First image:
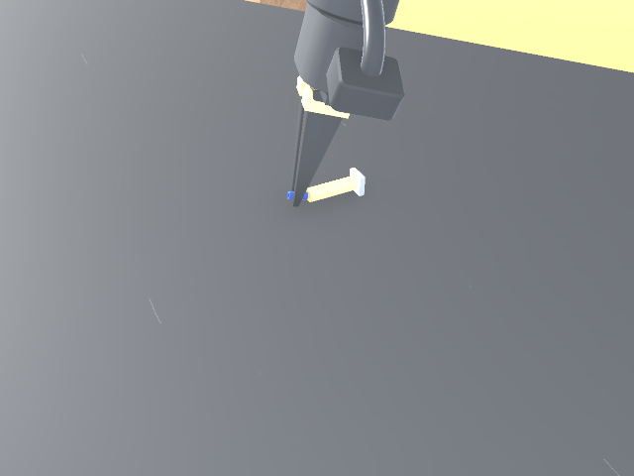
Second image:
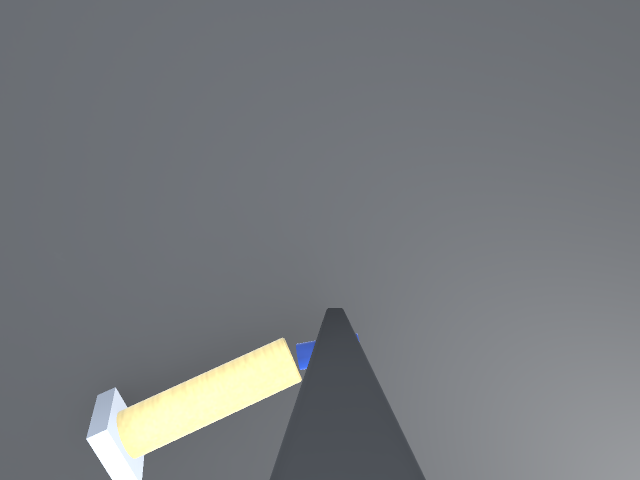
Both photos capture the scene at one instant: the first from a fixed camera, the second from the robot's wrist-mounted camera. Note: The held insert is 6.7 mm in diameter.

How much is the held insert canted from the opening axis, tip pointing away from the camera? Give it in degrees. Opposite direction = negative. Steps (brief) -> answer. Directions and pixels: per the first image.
If it were straight, the held insert would be seen about 68° from end-on
It's seen about 69° from end-on
Its back end leans 69 - 68 = 1° farther from the camera, so its tip points closer to the camera
Answer: -1
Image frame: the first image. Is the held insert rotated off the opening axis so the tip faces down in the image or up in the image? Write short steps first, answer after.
Tip at [306, 195]
10 mm back along its center line: [295, 195]
If it were straight, that would be at [295, 198]
The difference has a component of 3.2 px up in the image
At about 1.22 px/mm, that's 3.2 / 1.22 = 2.6 mm
Its back end leans asin(2.6 / 10) = 15° that way, so its tip points down in the image
Answer: Down
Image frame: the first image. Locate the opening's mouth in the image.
[308, 195]
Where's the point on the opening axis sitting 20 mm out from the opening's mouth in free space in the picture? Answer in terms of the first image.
[286, 201]
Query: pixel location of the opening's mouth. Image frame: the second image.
[293, 358]
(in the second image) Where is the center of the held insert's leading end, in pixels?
[298, 356]
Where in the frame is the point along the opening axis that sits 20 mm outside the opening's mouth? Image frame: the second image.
[363, 326]
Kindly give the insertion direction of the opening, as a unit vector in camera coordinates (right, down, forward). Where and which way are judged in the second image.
[-0.91, 0.39, -0.14]
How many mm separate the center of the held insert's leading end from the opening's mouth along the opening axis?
1.4 mm
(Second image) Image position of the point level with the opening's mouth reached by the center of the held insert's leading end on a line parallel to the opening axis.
[293, 359]
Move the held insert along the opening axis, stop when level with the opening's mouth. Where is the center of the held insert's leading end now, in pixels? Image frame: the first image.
[308, 195]
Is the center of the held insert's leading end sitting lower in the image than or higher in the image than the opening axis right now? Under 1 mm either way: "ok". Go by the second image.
ok
